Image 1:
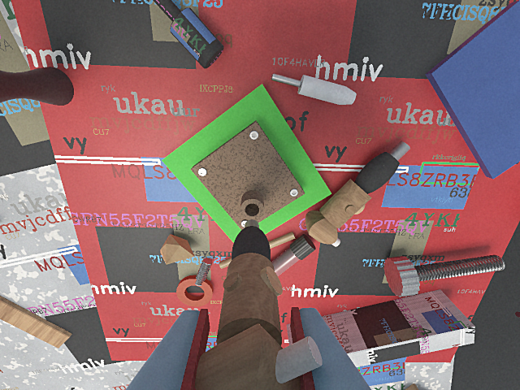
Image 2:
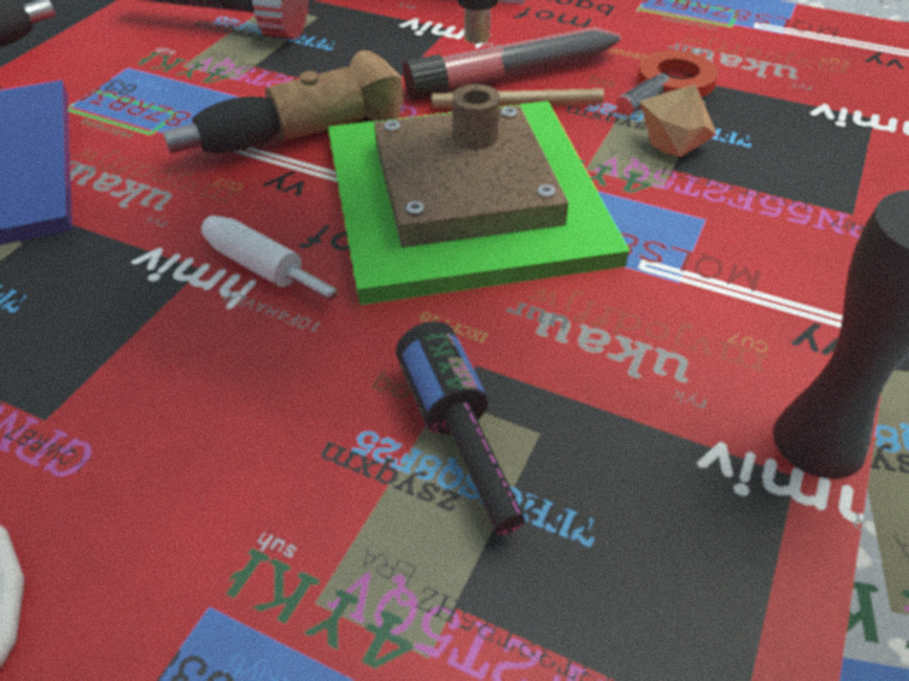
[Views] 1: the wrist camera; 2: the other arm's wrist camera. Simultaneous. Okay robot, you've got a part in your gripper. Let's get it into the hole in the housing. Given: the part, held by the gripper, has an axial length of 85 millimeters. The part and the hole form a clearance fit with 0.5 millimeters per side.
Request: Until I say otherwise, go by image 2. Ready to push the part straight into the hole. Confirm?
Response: Yes. It's lined up and straight, so guide it straight in.
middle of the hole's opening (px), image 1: [252, 210]
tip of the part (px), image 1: [251, 225]
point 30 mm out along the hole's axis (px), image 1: [251, 236]
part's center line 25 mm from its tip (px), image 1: [251, 253]
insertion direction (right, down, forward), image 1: [-0.02, -0.38, 0.92]
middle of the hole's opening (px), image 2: [476, 96]
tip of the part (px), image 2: [477, 37]
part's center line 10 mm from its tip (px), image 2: [477, 4]
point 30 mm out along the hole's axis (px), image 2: [477, 0]
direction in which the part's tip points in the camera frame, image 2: [0.01, 0.69, 0.72]
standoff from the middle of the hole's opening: 19.0 mm
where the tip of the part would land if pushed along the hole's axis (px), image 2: [476, 96]
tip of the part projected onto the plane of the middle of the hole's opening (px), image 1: [252, 210]
